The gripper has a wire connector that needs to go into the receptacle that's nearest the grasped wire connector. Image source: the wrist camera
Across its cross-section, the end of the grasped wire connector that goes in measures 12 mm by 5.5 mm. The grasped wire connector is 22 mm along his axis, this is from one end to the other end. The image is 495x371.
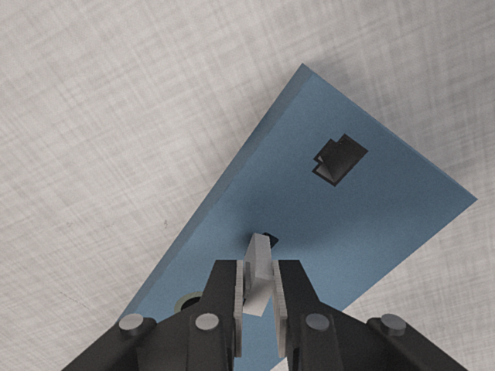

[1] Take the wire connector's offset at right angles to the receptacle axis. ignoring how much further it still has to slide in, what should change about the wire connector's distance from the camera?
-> make it farther

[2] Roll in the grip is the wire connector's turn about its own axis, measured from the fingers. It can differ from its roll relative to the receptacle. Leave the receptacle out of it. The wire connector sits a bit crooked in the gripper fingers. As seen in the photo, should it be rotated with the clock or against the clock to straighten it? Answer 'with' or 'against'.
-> against

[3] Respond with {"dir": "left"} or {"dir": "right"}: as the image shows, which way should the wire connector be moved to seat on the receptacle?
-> {"dir": "right"}

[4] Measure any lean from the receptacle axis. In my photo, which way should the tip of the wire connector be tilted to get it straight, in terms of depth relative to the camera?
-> Toward the camera

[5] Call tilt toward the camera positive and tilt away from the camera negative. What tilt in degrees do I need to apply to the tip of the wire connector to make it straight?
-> +3°

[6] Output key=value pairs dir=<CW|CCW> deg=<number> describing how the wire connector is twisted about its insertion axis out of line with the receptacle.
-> dir=CCW deg=17

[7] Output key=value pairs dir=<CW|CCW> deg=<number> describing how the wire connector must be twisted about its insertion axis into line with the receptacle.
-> dir=CW deg=17
